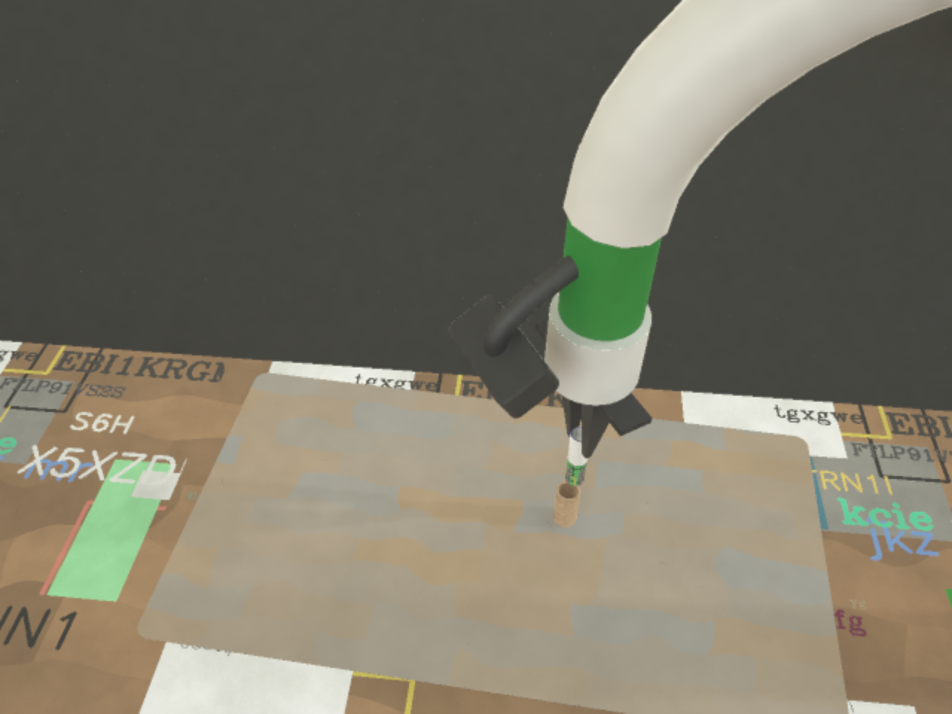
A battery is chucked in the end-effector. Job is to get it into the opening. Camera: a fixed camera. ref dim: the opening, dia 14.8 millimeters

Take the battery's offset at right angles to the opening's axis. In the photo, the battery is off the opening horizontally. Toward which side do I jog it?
The left side

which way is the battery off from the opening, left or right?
right

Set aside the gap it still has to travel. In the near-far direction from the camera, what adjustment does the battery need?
Move it nearer the camera.

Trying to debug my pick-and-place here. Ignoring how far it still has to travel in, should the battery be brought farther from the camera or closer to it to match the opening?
Closer
